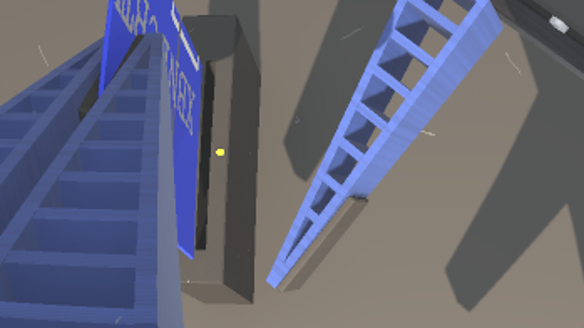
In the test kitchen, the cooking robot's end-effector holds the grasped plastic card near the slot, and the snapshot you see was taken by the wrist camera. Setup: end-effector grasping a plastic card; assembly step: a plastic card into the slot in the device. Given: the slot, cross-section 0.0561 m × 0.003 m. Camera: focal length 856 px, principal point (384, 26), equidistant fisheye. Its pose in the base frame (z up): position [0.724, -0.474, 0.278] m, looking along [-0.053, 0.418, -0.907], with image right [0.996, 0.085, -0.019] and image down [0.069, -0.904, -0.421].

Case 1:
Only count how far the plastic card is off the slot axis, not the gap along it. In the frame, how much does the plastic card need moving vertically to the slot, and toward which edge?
5.2 mm, toward the top edge

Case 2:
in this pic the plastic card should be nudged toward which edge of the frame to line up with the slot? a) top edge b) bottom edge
a

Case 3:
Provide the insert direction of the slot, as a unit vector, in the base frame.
[0.00, 0.00, -1.00]

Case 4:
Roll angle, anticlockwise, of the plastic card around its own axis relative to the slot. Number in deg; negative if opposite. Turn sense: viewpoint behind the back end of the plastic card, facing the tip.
1

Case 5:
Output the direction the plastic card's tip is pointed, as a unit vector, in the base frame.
[-0.04, 0.00, -1.00]

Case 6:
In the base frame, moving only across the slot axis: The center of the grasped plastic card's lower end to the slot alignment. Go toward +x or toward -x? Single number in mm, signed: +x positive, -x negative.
-0.7

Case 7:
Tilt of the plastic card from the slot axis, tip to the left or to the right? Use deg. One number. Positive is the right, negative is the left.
-2

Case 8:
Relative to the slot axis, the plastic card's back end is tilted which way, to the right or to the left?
right
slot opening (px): (205, 152)
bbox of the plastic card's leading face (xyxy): [190, 70, 202, 253]
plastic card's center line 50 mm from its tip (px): (153, 93)
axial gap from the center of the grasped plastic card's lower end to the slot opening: 11.4 mm
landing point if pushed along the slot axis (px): (205, 170)
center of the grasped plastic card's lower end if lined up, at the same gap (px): (196, 140)
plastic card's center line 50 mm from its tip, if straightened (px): (144, 93)
